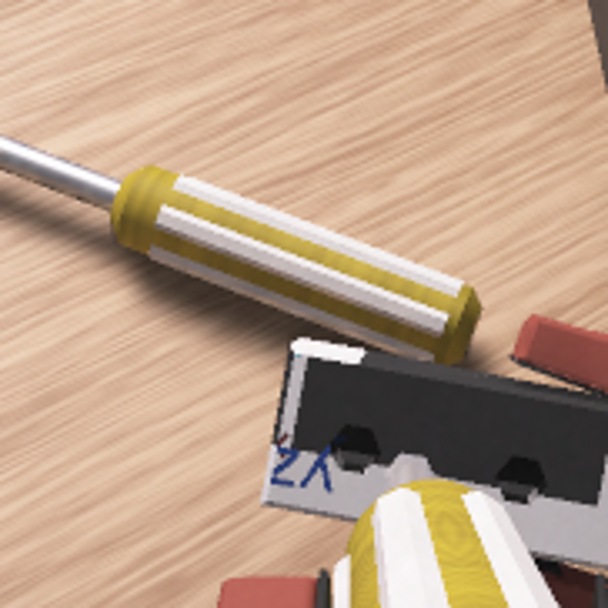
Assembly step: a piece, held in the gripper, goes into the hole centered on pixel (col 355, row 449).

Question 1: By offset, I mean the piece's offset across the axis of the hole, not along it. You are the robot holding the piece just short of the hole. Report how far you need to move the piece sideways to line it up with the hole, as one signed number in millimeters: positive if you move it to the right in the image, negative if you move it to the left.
-8.2 mm

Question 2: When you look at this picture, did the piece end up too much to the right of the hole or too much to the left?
right

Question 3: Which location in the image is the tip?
[409, 476]

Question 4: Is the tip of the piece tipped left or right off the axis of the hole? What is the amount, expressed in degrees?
4° left

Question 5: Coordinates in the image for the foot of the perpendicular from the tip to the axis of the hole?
[345, 465]

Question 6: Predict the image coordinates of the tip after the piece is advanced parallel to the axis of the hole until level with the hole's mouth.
[413, 458]

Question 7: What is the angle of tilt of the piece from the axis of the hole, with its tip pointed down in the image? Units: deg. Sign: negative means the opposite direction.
-1

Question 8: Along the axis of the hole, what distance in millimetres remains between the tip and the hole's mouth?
Can't tell exactly when looking along the axis: probably 4 to 27 mm. A look from the side would settle it.

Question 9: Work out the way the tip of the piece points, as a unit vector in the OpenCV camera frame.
[-0.07, -0.02, 1.00]

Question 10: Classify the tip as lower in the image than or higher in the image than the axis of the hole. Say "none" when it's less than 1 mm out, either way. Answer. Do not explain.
lower

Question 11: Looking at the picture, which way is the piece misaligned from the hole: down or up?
Down

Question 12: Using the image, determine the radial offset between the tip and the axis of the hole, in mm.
8.3
